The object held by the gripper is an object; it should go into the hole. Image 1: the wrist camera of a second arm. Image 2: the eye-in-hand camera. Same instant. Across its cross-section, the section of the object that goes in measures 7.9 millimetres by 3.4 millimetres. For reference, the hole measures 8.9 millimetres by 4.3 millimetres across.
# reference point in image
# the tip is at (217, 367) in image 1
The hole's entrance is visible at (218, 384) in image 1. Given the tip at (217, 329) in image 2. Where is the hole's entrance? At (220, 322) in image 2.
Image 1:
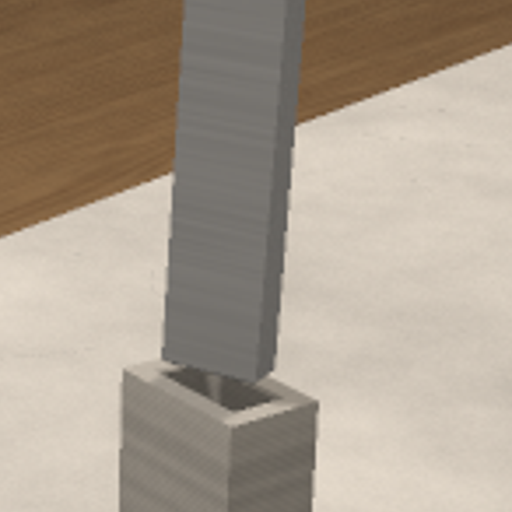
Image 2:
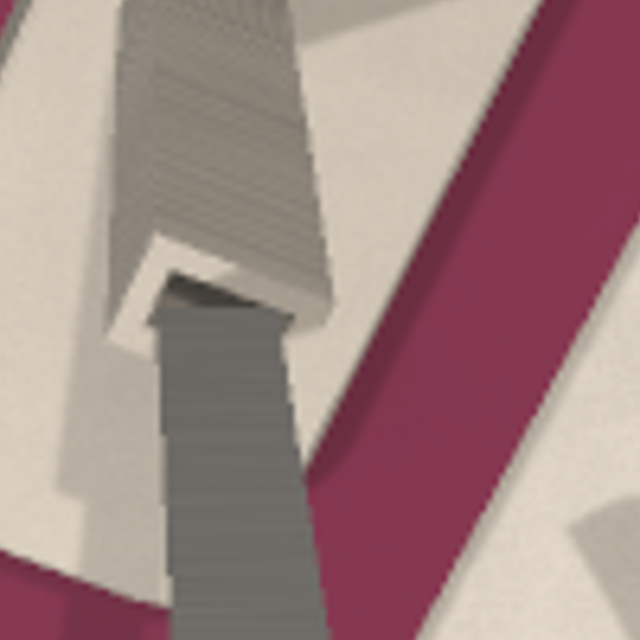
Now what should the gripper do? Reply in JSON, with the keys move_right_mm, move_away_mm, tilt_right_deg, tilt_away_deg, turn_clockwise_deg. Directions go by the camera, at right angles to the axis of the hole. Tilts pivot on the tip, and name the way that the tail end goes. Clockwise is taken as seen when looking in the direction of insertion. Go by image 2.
{"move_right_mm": 0.2, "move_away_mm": 0.2, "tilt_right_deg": -1, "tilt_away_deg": 2, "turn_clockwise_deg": 24}
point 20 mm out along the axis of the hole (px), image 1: (229, 133)
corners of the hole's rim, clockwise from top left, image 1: (160, 371), (203, 359), (279, 397), (234, 410)
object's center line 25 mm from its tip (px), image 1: (241, 47)
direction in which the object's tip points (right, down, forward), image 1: [-0.02, 0.94, 0.35]
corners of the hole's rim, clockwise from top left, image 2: (171, 271), (294, 319), (267, 372), (146, 325)
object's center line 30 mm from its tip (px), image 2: (239, 551)
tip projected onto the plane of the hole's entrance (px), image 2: (217, 320)
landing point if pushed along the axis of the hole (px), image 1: (217, 383)
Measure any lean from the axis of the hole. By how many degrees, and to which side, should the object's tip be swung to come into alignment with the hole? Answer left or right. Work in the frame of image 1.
2 degrees, right
